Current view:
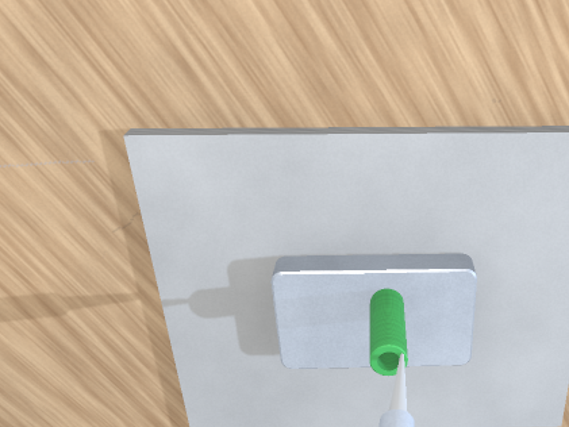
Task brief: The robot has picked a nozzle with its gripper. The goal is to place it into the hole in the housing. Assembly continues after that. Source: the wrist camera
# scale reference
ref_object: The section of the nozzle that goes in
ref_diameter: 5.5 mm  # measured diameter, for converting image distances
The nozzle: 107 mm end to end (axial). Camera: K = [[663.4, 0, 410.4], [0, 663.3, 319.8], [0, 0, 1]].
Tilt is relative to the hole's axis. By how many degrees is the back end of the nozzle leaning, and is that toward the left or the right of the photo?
5°, toward the left.
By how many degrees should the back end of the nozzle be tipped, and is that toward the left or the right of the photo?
5°, toward the right.
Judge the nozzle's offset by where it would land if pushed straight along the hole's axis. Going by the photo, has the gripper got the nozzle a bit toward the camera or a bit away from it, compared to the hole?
A bit toward the camera, 2.2 mm.
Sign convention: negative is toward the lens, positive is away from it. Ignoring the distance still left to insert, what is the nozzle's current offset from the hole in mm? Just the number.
-2.2
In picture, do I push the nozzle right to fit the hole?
No
